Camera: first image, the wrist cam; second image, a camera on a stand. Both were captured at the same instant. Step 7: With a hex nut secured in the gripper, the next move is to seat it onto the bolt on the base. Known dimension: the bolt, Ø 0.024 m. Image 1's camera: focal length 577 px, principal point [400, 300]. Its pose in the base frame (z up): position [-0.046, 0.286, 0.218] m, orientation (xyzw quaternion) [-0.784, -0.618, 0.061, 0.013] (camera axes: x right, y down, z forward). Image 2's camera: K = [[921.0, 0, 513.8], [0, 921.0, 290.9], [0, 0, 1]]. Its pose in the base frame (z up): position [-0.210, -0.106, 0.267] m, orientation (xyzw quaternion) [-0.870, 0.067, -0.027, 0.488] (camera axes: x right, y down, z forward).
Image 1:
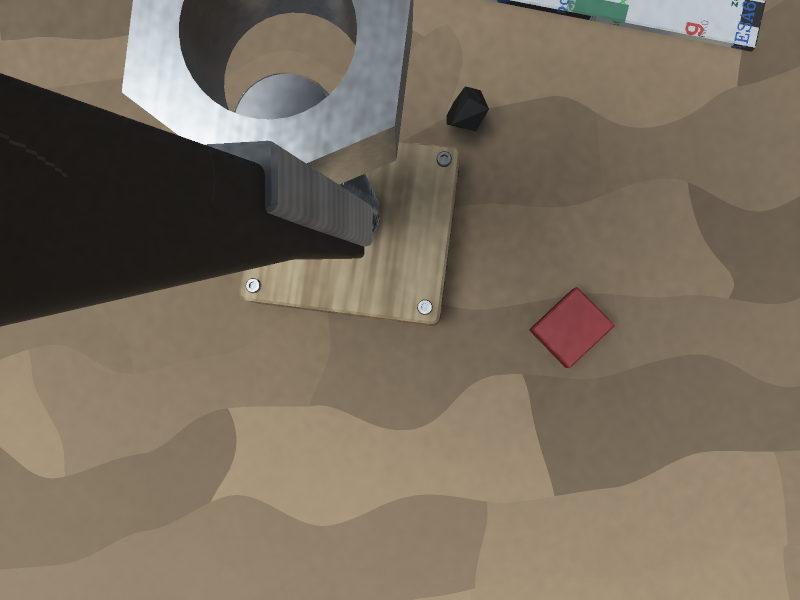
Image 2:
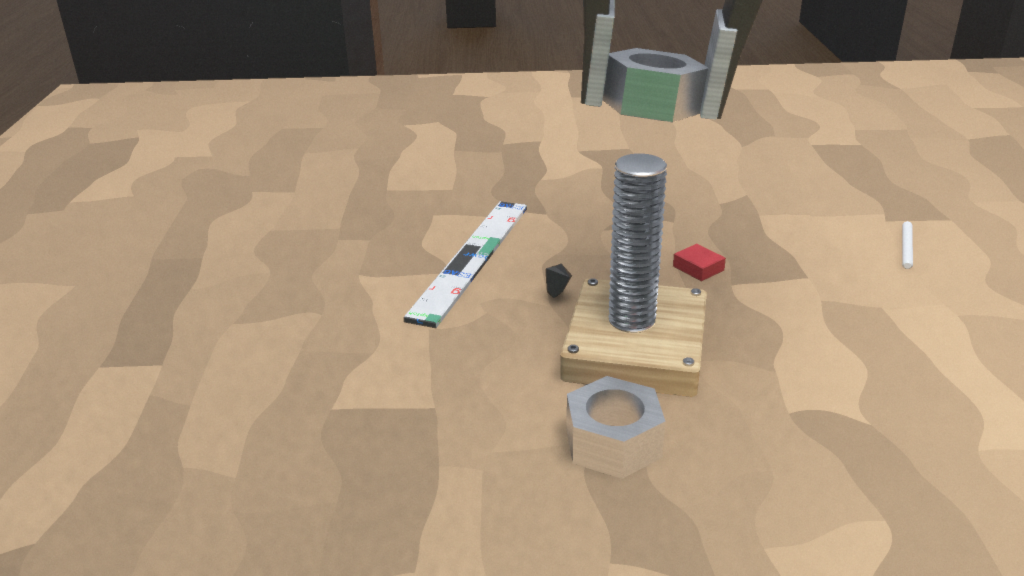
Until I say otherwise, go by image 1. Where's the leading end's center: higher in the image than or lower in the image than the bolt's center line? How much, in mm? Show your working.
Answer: Leading end at [295, 84], bolt at [282, 121]
Gap along the axis ≈ 23.0 mm
Pushed straight on, it lands at [323, 134]
Its miss has a component of 13.6 px down in the image
Scale that way ≈ 4.49 px/mm
Offset = 13.6 / 4.49 = 3.0 mm
=> 3.0 mm lower
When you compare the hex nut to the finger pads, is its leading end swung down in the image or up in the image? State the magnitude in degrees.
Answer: 0°
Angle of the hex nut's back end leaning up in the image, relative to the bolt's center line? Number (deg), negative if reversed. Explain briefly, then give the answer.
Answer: Leading end at [295, 84]
20 mm back along its center line: [268, 31]
If it were straight, that would be at [258, 17]
The difference has a component of 13.8 px down in the image
At about 6.77 px/mm, that's 13.8 / 6.77 = 2.0 mm
Its back end leans asin(2.0 / 20) = 6° that way, so its leading end points up in the image
=> -6
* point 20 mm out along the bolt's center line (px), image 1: [251, 77]
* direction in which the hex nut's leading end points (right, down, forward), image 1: [0.01, -0.01, 1.00]
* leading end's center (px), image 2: [650, 106]
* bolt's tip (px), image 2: [641, 163]
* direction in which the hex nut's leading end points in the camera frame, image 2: [-0.09, 0.88, 0.46]
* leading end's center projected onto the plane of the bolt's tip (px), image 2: [647, 155]
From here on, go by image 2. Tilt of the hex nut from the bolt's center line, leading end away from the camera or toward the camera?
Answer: toward
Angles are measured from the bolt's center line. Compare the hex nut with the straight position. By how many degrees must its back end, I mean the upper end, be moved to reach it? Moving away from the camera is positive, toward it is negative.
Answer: -5°
